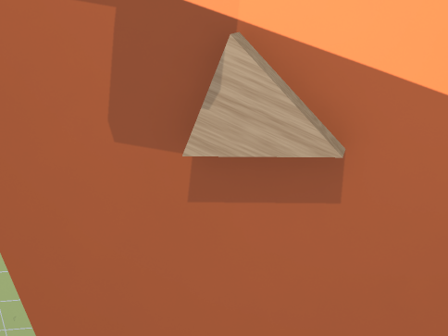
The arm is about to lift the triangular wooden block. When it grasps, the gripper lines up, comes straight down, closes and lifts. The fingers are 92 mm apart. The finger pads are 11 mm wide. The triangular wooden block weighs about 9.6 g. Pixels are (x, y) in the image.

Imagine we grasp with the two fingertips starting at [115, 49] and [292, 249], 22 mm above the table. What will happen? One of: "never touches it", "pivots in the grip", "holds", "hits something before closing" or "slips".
never touches it
